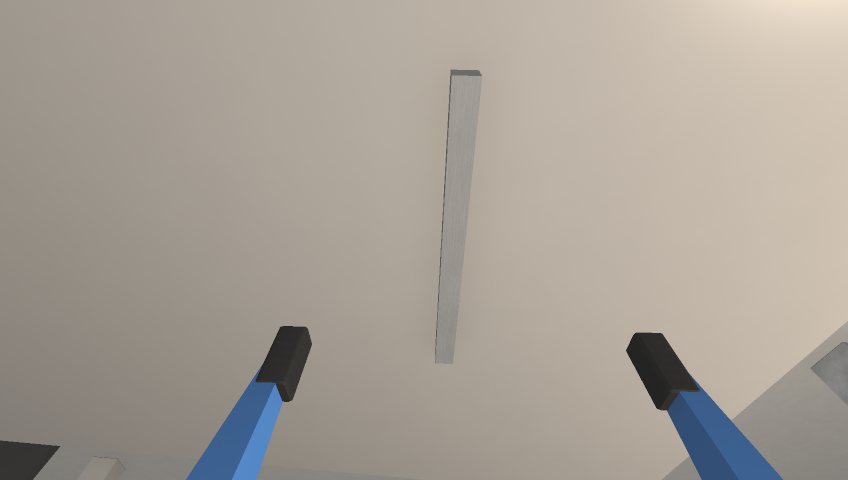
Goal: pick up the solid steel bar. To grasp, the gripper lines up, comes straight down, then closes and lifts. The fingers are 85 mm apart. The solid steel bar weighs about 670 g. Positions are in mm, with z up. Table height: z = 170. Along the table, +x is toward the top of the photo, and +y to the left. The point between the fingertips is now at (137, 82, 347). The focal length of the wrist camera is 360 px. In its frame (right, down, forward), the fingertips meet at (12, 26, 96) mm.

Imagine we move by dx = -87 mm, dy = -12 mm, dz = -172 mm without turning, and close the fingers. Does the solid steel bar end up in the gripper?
Yes
